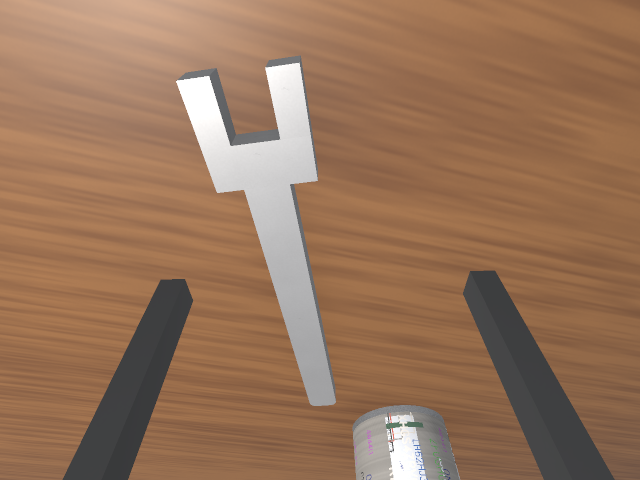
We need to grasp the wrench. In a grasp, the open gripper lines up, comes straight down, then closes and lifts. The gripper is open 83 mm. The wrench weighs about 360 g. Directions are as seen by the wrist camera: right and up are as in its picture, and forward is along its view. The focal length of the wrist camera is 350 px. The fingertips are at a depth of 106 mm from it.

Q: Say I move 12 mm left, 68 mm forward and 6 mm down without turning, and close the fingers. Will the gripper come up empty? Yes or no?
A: No

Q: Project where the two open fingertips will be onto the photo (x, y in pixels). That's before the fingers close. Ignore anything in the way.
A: (216, 279) and (383, 275)

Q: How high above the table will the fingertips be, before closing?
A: 4 mm
